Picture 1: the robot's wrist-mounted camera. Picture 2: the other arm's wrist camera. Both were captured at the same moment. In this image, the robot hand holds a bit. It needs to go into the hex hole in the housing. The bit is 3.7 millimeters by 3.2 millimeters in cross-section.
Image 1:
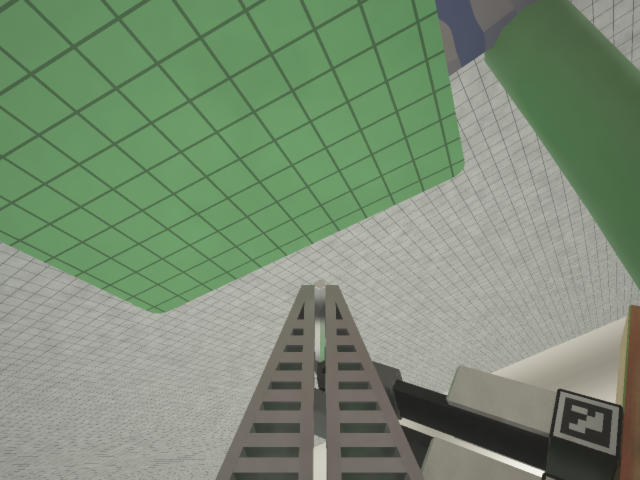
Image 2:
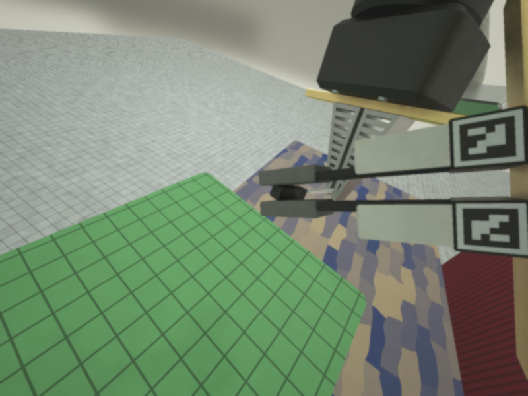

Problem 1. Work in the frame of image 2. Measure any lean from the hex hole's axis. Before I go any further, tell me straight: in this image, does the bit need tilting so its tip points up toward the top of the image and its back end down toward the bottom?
Yes

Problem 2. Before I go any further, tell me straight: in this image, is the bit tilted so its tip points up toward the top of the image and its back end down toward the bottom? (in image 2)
No

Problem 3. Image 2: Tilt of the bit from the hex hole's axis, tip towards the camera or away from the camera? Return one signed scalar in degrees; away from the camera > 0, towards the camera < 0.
8

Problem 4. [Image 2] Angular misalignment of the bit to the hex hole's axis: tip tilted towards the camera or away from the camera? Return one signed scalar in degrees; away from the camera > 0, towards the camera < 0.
8

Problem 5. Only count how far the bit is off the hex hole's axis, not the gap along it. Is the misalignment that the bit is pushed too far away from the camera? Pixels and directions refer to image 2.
Yes
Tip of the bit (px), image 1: (320, 357)
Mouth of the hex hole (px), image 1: (327, 369)
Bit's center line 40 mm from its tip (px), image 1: (320, 288)
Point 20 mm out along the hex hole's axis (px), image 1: (321, 335)
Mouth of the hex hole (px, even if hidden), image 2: (301, 193)
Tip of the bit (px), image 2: (308, 191)
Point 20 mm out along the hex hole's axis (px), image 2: (318, 194)
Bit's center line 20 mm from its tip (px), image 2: (327, 191)
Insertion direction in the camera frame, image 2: [-0.75, -0.04, -0.66]
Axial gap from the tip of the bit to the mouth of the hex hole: 9.1 mm
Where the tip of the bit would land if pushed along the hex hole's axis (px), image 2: (299, 190)
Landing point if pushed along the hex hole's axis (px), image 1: (322, 372)

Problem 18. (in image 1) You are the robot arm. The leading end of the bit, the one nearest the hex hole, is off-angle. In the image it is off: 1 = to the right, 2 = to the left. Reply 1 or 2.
2

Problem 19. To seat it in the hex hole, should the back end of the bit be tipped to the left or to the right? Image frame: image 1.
left
